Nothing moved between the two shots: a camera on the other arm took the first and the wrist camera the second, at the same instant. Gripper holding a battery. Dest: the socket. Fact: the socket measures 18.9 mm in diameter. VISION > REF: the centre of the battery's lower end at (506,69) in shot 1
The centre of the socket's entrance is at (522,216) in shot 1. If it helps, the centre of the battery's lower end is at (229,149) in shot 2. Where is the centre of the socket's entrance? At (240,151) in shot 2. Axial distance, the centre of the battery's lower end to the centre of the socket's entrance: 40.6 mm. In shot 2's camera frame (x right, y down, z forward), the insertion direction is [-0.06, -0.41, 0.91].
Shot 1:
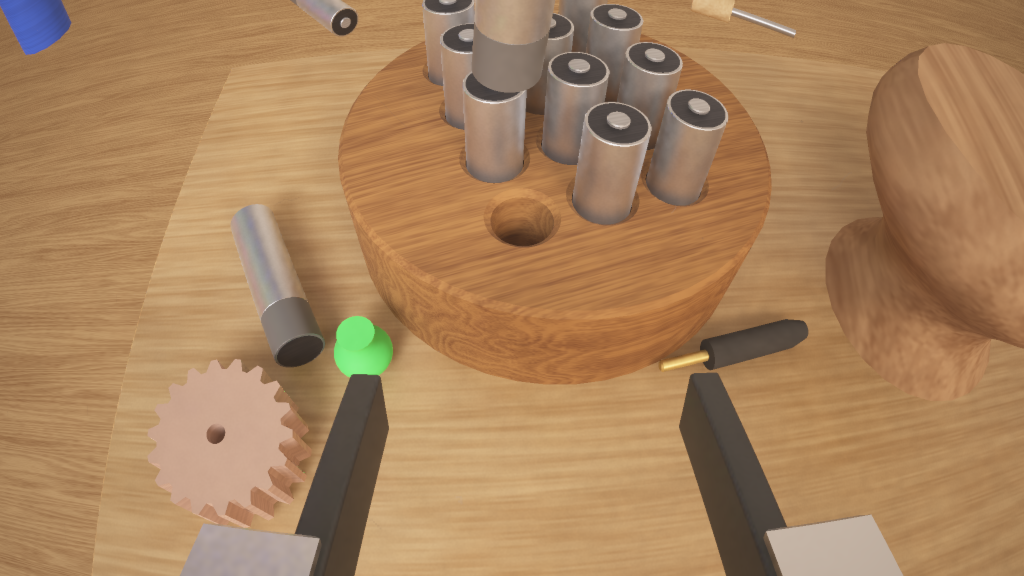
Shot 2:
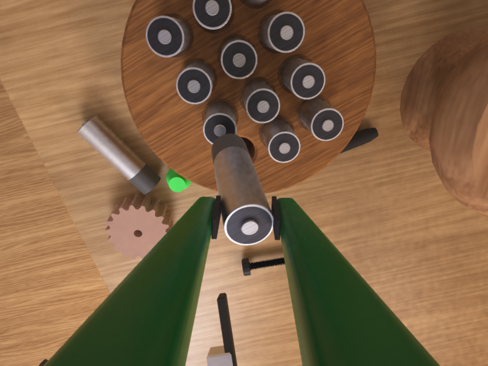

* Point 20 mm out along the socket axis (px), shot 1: (525,168)
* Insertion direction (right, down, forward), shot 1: [-0.02, 0.54, 0.84]
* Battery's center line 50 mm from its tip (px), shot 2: (243,202)
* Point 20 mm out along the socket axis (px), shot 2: (242,163)
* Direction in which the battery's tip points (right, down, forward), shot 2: [-0.15, -0.50, 0.85]
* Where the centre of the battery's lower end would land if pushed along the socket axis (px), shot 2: (227,128)
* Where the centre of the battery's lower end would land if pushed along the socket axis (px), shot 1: (504,176)
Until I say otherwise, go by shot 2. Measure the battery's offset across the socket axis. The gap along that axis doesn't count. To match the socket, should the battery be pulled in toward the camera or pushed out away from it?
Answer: Pushed out
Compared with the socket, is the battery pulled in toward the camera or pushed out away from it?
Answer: Pulled in
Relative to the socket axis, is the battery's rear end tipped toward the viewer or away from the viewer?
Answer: Away
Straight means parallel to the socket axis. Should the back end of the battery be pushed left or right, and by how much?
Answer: Left, 5°
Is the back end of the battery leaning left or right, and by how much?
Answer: Right, 5°
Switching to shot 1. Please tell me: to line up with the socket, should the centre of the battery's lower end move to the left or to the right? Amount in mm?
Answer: Right, 6 mm
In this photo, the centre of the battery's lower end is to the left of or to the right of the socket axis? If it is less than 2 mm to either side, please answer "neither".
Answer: Left
